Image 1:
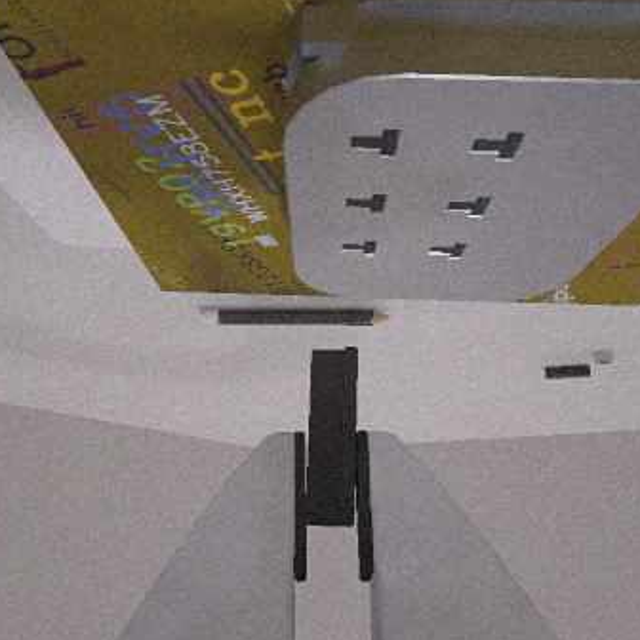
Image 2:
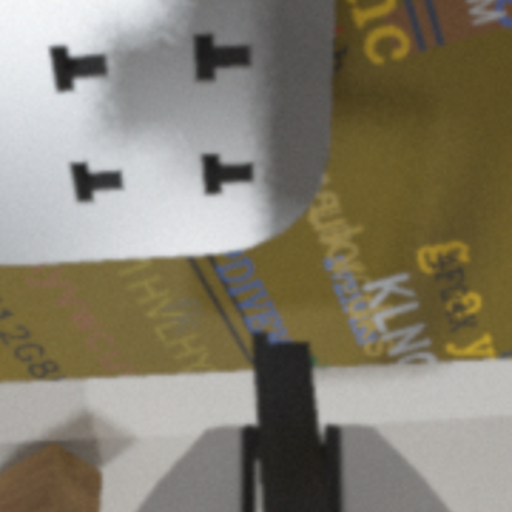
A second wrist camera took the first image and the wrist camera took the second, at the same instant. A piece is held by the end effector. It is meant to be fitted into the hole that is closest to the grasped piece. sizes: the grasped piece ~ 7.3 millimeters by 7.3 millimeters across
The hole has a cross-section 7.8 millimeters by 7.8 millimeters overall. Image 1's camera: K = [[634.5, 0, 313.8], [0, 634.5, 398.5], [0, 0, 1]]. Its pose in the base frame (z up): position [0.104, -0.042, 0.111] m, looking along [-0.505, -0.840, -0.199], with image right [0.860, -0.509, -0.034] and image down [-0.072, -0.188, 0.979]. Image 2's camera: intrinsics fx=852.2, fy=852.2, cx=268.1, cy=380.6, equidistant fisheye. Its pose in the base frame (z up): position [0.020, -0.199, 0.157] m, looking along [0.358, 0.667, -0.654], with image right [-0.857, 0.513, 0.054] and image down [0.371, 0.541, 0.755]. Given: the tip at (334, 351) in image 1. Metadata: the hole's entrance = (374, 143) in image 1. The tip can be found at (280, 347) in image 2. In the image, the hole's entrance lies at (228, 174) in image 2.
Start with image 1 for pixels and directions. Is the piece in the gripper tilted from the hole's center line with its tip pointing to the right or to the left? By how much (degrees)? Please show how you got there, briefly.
Tip at (334, 351)
20 mm back along its center line: (330, 476)
If it were straight, that would be at (330, 476)
The difference has a component of 0.0 px to the right
At about 6.47 px/mm, that's 0.0 / 6.47 = 0.0 mm
Its tail end leans asin(0.0 / 20) = 0° that way
Answer: 0°
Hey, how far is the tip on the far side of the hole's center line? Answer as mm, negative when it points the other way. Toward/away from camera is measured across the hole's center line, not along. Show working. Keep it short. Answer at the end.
Image 1: tip at (334, 351), hole at (374, 143)
Image 2: tip at (280, 347), hole at (228, 174)
Let g be the gap along the axis, d the offset away from image 1's camera, and s the offset to the right in image 1
s ≈ -5.9 mm
In image 1 it looks 31.0 mm out along the axis: 0.83 g + 0.55 d + 0.02 s = 31.0
In image 2 it looks 22.3 mm out along the axis: 0.58 g - 0.82 d + 0.05 s = 22.3
Solving: g = 38.0 mm, d = -0.7 mm
Answer: -0.7
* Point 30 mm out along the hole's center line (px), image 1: (371, 307)
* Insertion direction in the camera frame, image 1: [0.03, -0.98, 0.20]
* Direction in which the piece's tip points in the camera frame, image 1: [0.03, -0.98, 0.20]
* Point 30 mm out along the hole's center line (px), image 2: (232, 303)
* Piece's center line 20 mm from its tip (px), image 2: (291, 477)
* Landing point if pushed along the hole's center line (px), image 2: (265, 175)
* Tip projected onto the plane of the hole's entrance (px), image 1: (340, 140)
